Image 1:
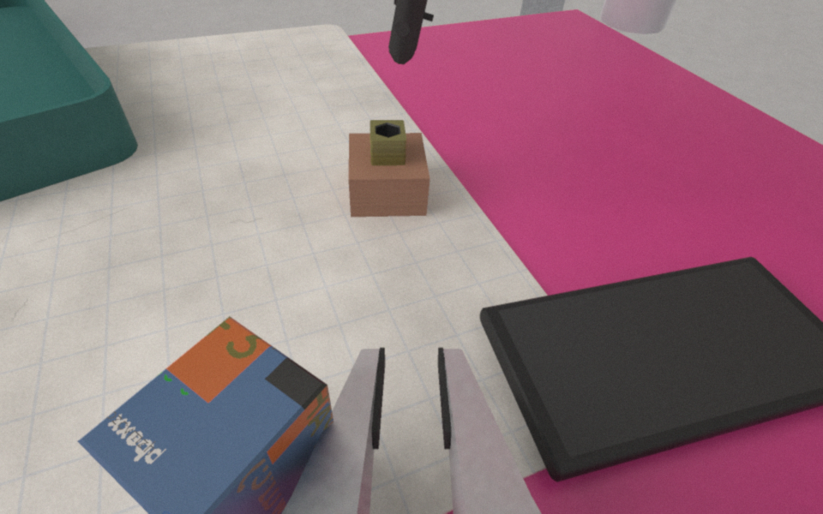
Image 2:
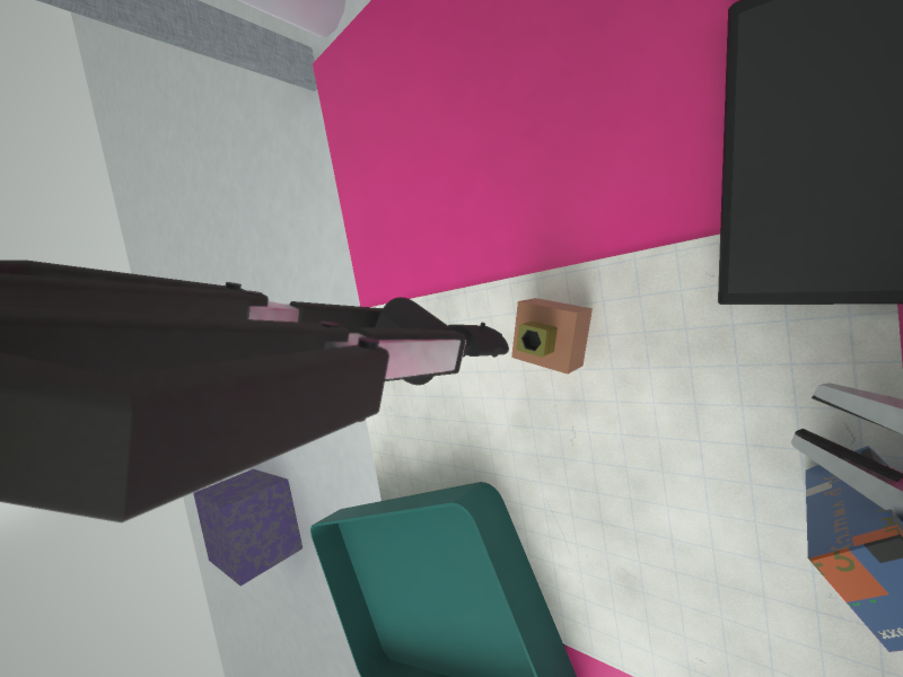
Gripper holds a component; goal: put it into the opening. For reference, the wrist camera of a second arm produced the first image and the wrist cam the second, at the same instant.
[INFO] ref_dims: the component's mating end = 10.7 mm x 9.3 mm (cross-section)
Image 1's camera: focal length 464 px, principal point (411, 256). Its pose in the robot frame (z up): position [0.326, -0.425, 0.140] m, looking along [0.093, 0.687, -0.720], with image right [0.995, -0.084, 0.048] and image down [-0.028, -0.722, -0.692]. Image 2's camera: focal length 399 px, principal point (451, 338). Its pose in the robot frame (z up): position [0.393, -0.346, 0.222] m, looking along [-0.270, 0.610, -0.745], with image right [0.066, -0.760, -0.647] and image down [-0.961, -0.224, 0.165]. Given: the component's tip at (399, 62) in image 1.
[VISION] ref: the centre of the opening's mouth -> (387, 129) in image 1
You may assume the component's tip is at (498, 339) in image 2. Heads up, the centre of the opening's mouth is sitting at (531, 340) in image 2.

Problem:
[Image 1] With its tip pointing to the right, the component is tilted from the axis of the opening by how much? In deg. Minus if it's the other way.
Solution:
-10

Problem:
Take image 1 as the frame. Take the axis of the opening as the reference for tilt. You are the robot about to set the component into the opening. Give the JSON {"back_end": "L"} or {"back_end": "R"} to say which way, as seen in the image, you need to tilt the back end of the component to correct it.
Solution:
{"back_end": "L"}
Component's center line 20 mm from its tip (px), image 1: (410, 7)
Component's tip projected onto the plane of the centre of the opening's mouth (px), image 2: (527, 331)
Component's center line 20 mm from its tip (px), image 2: (474, 340)

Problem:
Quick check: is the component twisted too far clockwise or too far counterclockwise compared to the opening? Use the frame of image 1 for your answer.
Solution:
clockwise

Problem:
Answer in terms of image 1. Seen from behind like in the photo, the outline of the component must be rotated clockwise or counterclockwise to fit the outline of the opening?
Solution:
counterclockwise

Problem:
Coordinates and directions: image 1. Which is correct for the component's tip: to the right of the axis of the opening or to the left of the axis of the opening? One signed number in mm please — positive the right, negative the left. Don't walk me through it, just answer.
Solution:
4
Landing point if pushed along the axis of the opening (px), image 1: (397, 126)
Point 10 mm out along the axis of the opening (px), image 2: (521, 343)

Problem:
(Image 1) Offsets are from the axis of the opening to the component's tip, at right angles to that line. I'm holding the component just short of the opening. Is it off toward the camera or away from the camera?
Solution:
It's off away from the camera.

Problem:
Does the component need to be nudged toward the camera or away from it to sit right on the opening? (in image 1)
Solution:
Toward it
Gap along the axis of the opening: 28 mm
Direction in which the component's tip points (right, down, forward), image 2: [0.63, 0.00, 0.78]

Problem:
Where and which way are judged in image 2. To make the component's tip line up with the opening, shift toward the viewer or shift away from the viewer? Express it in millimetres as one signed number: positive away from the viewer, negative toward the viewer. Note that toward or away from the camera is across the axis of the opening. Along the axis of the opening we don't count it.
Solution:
0

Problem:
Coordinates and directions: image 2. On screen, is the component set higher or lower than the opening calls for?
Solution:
higher

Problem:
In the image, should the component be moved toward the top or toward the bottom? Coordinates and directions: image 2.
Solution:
Bottom
